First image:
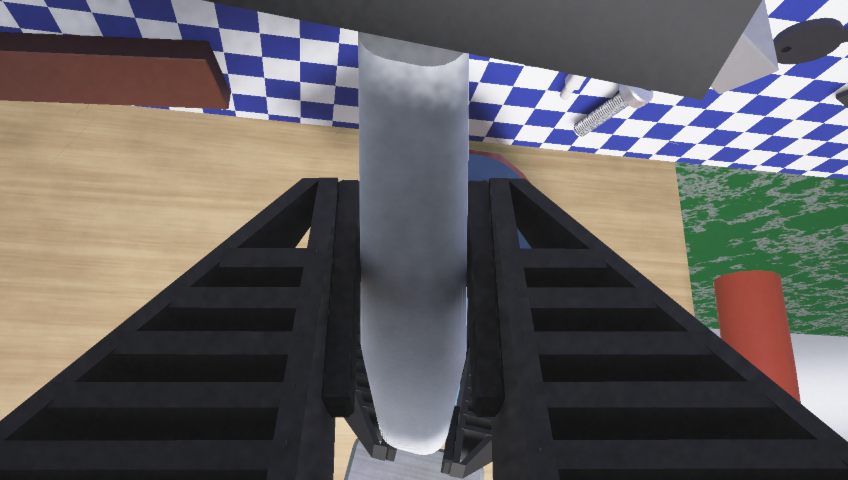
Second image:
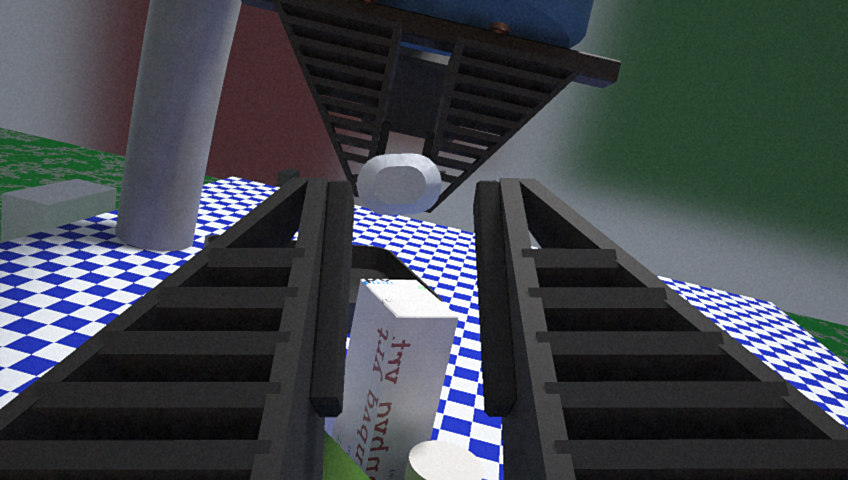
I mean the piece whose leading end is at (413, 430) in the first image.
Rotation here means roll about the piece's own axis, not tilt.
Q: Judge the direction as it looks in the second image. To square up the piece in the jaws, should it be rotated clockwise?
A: Yes
